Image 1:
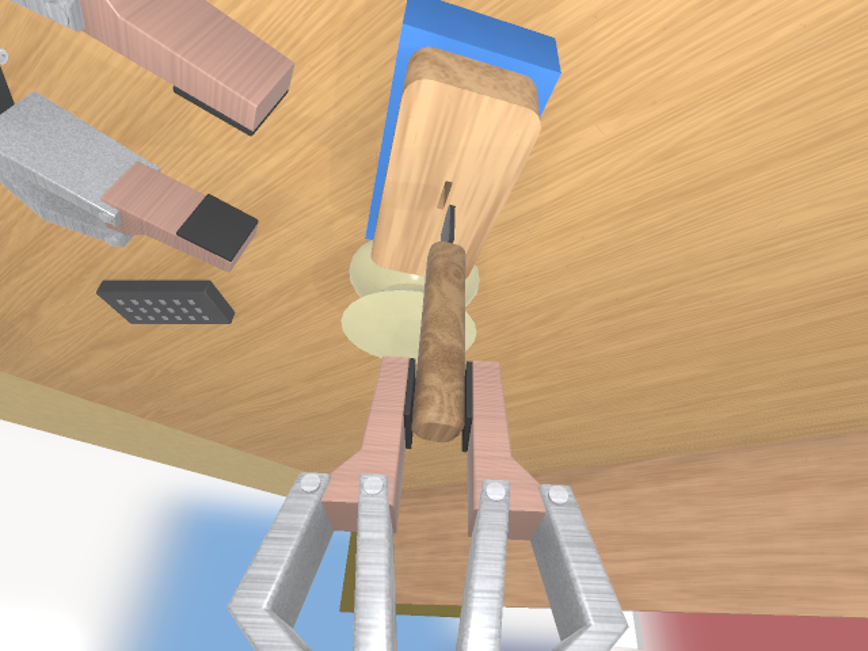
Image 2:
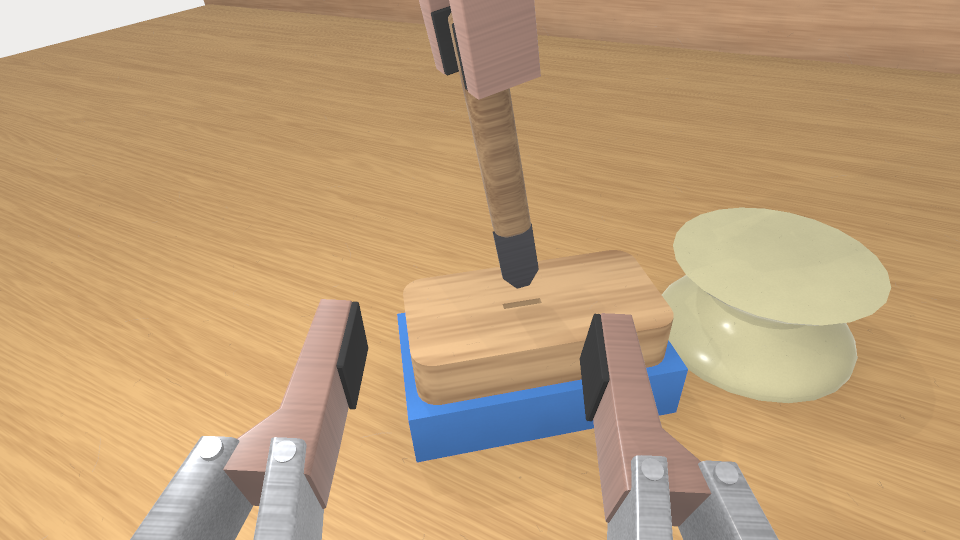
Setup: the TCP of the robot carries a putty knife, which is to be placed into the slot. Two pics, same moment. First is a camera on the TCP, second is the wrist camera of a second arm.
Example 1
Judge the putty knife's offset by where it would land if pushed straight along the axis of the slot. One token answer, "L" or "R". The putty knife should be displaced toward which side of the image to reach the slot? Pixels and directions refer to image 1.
L

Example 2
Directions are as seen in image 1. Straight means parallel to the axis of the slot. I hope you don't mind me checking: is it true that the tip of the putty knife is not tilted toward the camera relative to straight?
Yes

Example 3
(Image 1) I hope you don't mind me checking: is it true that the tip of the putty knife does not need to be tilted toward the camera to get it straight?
No

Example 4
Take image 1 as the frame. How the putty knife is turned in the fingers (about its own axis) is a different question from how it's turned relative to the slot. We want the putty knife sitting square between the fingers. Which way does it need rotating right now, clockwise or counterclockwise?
It needs rotating counterclockwise, by 14°.

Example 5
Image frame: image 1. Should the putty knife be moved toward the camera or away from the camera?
toward the camera

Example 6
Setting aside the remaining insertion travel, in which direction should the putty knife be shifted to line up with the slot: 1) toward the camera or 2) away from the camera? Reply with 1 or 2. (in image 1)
1
